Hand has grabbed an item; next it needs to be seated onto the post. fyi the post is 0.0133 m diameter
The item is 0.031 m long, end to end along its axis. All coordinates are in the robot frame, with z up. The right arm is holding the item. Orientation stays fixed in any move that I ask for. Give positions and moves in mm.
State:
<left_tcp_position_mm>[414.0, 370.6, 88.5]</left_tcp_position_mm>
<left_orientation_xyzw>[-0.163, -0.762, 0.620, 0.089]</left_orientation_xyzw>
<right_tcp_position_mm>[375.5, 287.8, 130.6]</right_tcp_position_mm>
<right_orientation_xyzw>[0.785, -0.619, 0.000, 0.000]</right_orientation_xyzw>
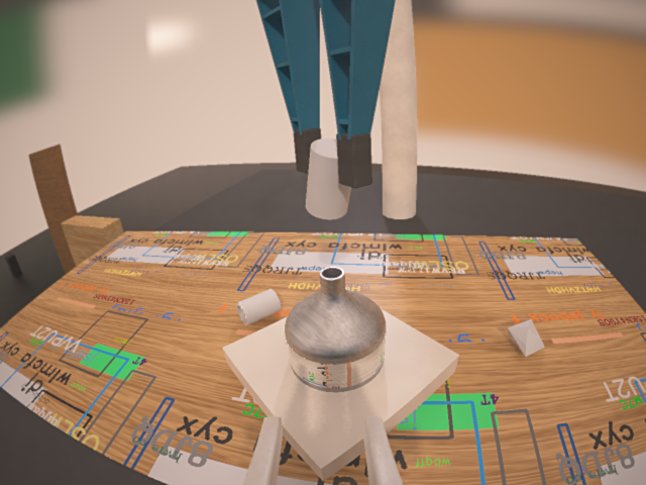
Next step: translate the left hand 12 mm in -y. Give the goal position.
[414.0, 358.6, 88.5]
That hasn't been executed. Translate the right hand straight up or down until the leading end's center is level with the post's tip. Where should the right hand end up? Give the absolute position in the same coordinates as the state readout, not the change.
[375.5, 287.8, 94.2]
